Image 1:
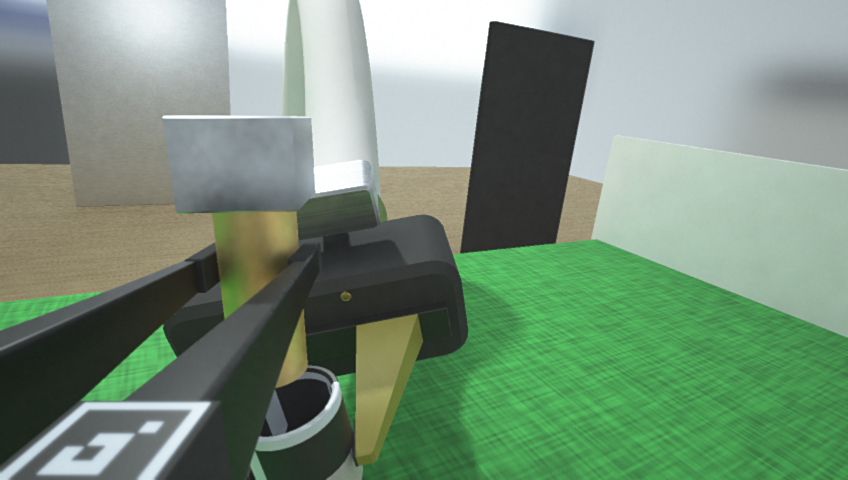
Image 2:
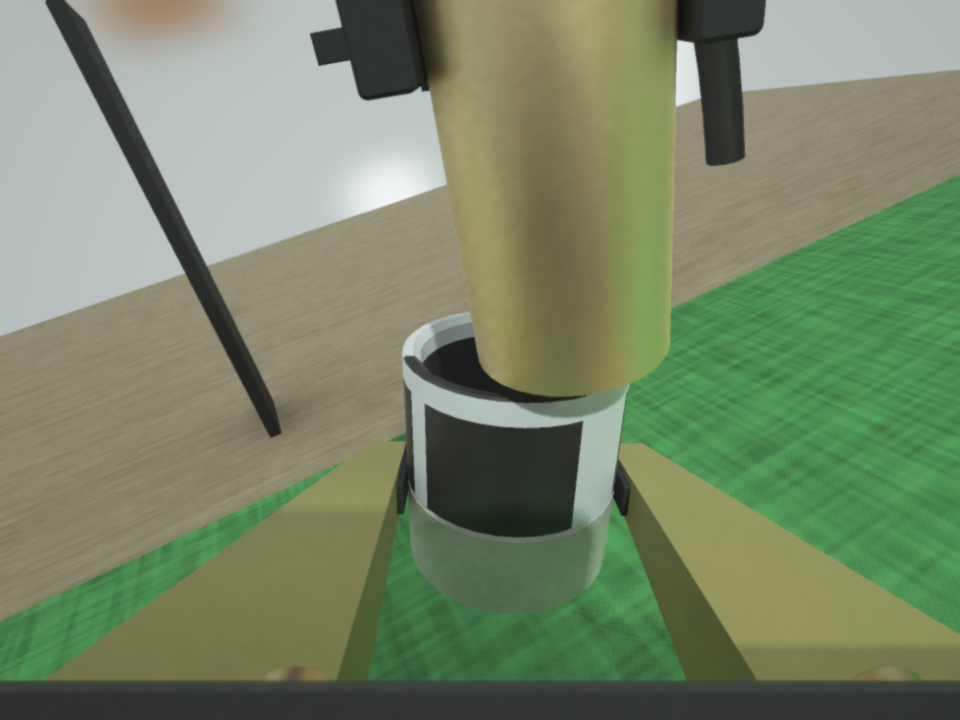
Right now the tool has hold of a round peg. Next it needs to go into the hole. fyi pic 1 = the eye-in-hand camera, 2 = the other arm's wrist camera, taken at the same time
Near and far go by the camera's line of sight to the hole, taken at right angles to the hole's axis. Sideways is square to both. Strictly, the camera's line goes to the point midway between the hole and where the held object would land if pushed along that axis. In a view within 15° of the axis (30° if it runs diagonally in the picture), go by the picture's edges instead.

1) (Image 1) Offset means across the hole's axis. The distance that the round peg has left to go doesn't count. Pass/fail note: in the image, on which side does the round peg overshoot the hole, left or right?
Left
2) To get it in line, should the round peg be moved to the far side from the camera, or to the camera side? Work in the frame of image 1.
To the camera side, 12.6 mm.
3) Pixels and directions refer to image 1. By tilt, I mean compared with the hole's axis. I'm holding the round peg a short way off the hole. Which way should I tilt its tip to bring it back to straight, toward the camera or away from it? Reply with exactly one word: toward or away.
away
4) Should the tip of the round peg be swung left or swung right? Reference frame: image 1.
It should be swung right.
